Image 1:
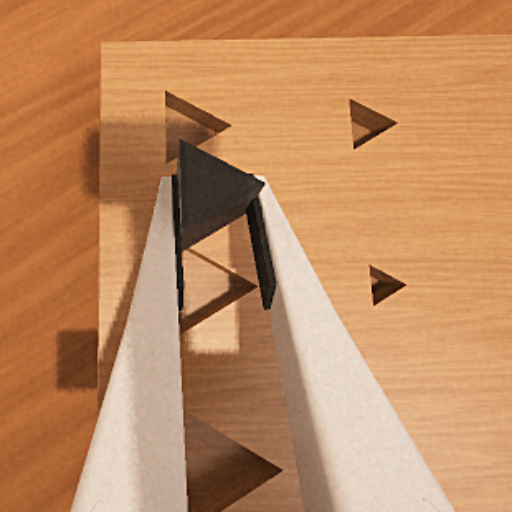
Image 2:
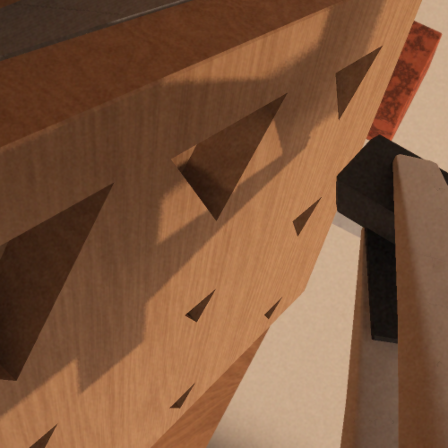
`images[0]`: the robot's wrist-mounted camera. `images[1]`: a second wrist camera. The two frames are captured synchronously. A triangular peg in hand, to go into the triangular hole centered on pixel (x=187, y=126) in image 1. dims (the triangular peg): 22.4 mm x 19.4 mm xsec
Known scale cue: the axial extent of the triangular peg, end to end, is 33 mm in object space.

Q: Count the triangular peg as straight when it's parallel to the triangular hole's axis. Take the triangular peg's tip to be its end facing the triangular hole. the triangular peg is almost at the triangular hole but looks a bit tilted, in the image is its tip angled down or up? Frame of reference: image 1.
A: its tip is angled down.
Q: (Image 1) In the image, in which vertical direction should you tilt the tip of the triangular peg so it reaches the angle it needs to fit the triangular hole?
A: Up
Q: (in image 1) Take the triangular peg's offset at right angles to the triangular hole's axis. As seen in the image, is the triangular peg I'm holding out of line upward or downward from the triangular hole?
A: downward
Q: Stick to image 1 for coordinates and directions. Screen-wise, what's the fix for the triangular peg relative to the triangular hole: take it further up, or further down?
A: Take it further up on the screen.
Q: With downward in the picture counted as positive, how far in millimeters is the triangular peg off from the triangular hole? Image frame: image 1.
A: +33.5 mm
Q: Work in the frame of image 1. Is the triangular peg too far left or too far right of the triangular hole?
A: right
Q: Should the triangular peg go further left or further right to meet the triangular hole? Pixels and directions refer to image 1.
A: left
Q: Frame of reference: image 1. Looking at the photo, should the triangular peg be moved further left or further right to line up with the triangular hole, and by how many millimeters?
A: Further left, 1.5 mm
